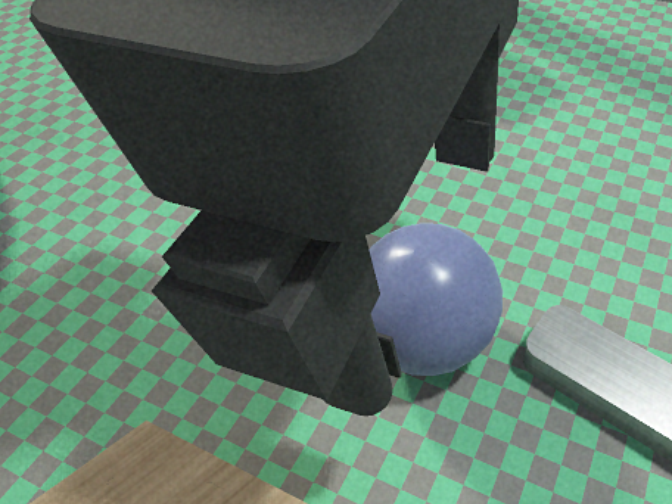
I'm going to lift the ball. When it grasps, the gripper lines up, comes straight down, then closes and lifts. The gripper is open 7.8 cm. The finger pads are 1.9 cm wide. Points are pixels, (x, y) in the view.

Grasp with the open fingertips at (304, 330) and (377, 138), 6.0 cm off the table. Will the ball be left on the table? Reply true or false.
true
